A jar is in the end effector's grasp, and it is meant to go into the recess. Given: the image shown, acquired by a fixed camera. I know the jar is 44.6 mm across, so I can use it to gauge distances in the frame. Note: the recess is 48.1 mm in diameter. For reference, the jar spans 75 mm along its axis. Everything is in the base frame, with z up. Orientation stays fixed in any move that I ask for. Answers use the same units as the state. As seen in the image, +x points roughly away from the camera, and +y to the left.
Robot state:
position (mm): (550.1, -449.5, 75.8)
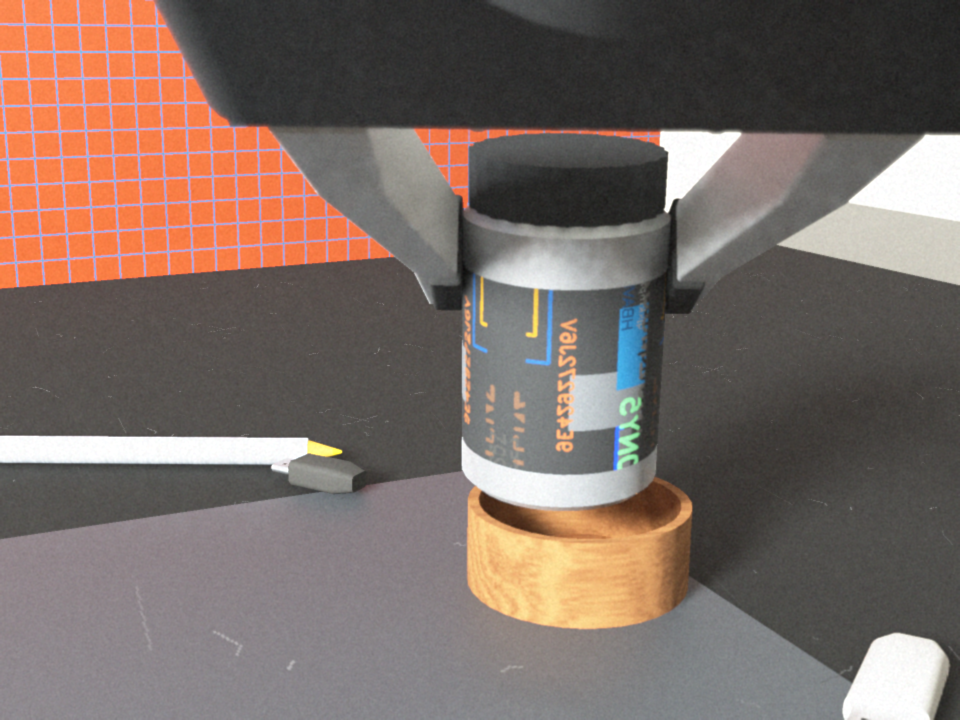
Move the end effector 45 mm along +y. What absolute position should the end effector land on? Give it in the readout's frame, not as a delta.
(550.1, -404.5, 75.8)
